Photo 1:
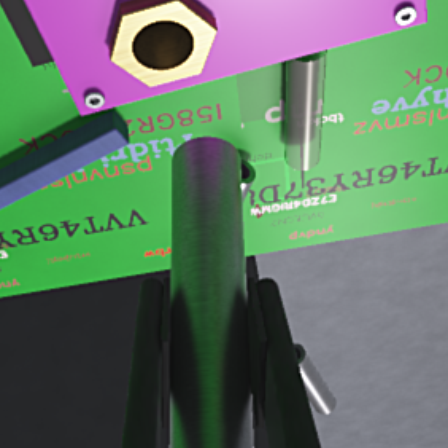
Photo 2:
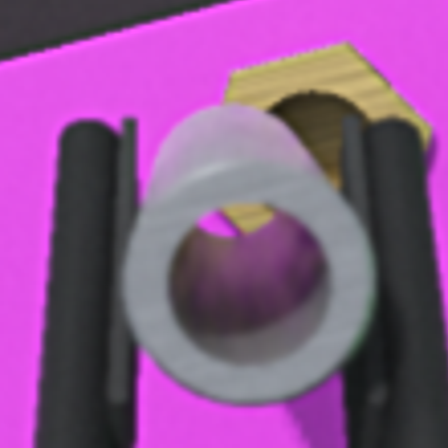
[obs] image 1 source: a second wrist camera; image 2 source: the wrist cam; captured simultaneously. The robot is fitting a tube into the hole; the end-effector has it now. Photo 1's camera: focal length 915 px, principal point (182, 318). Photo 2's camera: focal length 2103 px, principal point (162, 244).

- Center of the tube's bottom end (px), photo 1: (206, 160)
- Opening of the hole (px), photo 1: (163, 46)
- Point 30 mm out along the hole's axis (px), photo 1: (176, 139)
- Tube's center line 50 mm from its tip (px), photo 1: (209, 363)
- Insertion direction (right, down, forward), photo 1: [-0.11, -0.84, 0.54]
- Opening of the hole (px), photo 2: (314, 159)
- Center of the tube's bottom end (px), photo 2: (231, 184)
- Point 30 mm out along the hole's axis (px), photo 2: (297, 181)
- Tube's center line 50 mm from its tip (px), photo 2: (242, 243)
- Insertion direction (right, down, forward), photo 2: [0.12, -0.11, 0.99]
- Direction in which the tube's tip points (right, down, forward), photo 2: [0.02, -0.11, 0.99]
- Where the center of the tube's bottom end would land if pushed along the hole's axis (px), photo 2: (261, 156)
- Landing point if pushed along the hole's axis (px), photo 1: (187, 45)
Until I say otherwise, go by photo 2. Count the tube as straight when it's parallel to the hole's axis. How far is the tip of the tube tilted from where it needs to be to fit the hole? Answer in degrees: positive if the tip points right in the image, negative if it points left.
-6°
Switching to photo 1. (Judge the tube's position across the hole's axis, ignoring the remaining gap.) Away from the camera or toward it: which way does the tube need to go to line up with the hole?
toward
